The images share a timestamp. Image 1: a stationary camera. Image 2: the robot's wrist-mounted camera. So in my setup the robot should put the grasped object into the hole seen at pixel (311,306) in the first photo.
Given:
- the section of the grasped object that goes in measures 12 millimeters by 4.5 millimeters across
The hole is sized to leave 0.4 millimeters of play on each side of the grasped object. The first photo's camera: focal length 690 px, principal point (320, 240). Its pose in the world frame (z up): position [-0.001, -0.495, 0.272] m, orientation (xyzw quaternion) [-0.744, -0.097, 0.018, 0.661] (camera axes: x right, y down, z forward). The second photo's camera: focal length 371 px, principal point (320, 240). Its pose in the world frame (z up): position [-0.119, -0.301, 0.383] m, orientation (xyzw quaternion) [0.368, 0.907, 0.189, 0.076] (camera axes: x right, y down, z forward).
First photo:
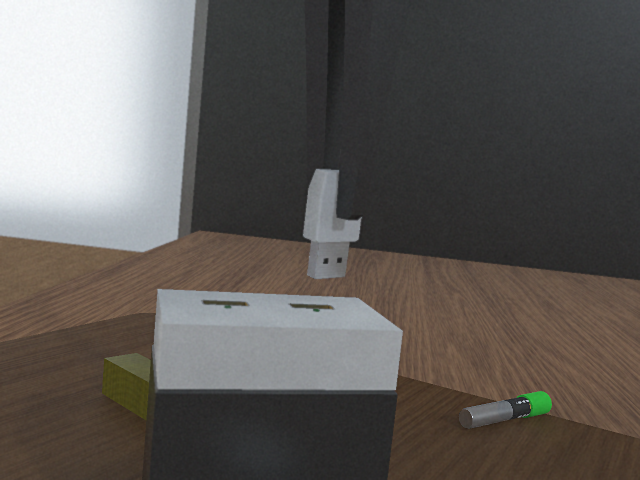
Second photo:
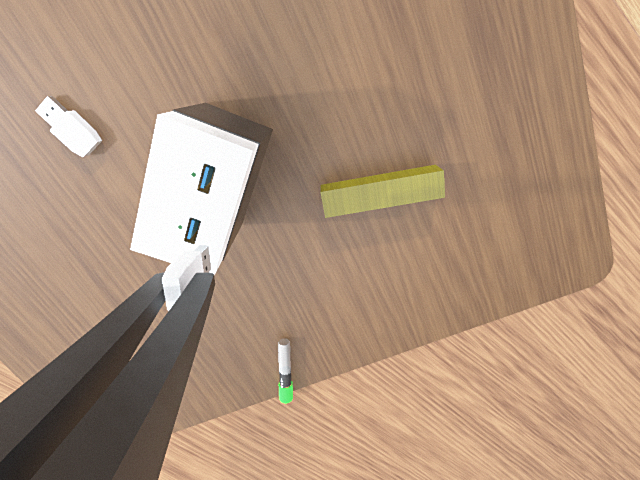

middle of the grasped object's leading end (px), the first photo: (326, 276)
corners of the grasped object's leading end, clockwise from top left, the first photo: (306, 275), (337, 273), (345, 277), (314, 279)
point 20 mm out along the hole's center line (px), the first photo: (318, 240)
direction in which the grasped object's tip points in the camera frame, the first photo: [-0.12, 0.97, 0.20]
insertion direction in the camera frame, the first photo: [-0.10, 0.99, 0.13]
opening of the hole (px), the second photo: (192, 231)
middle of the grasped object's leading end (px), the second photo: (205, 257)
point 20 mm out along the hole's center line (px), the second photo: (176, 249)
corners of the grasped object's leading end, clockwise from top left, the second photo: (198, 244), (208, 245), (211, 269), (202, 269)
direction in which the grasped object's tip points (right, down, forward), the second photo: [0.07, -0.37, 0.93]
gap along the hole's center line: 0.8 cm
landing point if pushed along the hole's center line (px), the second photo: (209, 250)
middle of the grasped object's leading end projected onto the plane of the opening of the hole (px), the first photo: (323, 299)

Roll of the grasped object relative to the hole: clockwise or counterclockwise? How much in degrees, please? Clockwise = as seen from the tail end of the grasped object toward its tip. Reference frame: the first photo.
21° counterclockwise

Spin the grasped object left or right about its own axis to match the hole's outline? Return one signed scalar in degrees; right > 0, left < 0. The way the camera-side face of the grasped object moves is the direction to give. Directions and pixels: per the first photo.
-21

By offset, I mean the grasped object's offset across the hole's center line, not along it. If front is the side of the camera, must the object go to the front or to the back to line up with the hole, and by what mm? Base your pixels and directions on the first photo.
To the front, 11 mm.

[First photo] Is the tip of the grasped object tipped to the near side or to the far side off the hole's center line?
far side

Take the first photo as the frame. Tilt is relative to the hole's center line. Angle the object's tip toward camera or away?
toward

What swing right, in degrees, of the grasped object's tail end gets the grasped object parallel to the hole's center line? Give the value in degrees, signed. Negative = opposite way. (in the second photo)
+4

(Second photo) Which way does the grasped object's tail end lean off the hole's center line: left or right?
left

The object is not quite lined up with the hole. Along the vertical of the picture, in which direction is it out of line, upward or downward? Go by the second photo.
Downward

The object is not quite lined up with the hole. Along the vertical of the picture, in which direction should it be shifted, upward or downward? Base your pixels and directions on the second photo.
Upward
